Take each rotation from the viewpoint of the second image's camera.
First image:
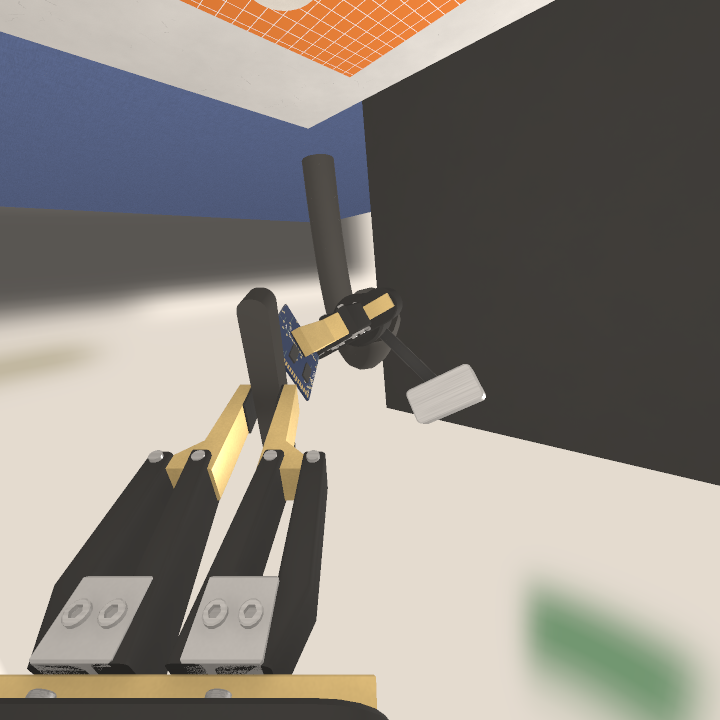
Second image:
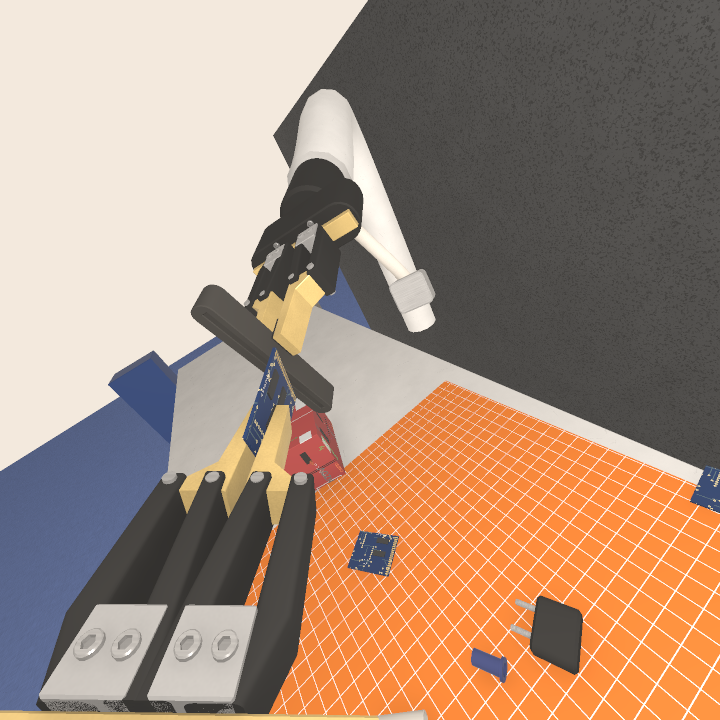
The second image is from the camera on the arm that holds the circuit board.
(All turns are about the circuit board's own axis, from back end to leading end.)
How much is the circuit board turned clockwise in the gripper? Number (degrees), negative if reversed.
-6.1
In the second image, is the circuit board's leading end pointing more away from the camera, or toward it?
Away
